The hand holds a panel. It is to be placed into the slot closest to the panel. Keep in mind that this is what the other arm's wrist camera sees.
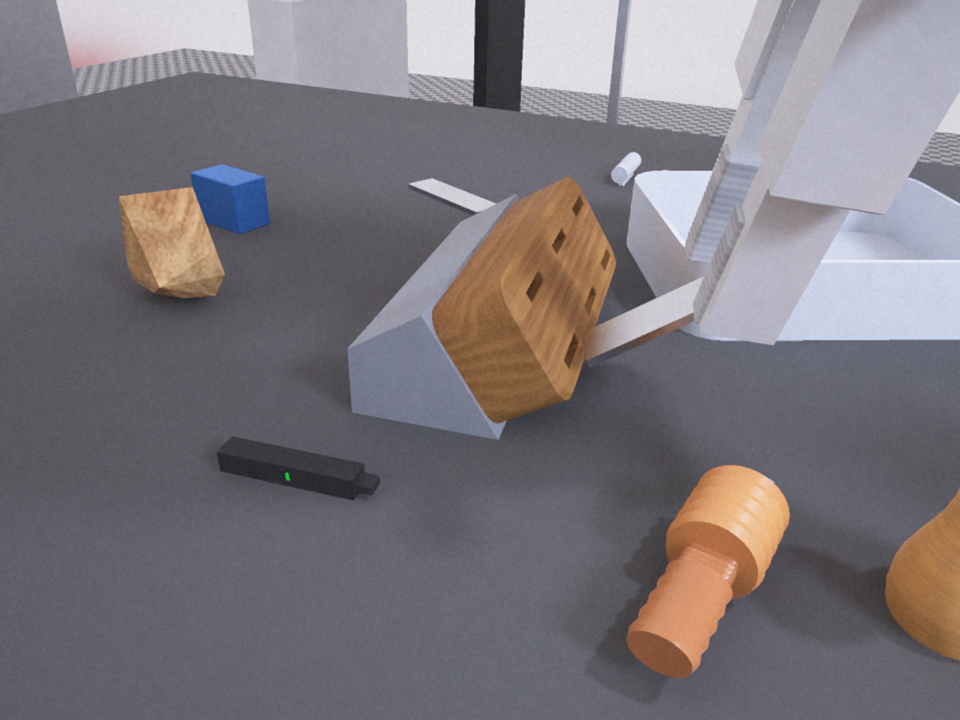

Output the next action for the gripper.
Swing the panel's back end 4° toward the bottom of the picture and 10° toward the viewer, pivoting on its tip. Turn it 8° clockwise, as seen from its back end. Move the panel 1 mm toward the top of the picture and 2 mm away from the viewer. Then slide it straight in.

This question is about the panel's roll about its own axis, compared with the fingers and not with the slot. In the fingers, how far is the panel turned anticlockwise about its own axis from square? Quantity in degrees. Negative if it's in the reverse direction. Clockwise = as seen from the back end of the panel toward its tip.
-11
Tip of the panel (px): (586, 349)
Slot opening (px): (572, 351)
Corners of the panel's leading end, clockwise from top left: (582, 332), (586, 339), (590, 367), (586, 360)
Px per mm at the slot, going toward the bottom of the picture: 2.7
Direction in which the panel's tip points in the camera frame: [-0.86, 0.41, 0.30]
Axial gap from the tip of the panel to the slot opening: 6 mm
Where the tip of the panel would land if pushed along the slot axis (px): (571, 355)
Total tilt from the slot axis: 11°
